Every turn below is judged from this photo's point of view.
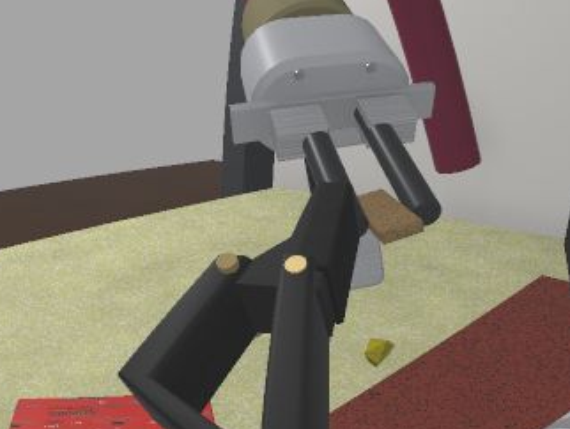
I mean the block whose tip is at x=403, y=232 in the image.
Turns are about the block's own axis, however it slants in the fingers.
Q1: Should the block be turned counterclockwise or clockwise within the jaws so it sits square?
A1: clockwise
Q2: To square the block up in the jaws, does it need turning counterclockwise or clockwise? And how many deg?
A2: clockwise, 7°
